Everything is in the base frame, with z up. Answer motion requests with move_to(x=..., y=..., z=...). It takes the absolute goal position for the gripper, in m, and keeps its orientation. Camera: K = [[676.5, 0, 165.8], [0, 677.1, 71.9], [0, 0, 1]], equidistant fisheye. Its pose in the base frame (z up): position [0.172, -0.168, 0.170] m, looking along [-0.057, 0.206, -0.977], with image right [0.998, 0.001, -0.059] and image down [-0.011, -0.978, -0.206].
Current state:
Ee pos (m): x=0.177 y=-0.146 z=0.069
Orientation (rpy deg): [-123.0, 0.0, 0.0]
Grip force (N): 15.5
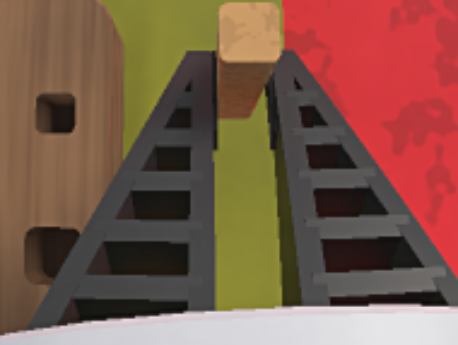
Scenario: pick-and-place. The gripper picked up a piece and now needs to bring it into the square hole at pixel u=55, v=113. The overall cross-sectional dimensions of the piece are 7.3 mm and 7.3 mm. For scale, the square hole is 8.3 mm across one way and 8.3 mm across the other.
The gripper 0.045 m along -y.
move_to(x=0.177, y=-0.191, z=0.069)

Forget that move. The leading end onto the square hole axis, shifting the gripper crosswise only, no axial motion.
move_to(x=0.142, y=-0.148, z=0.069)
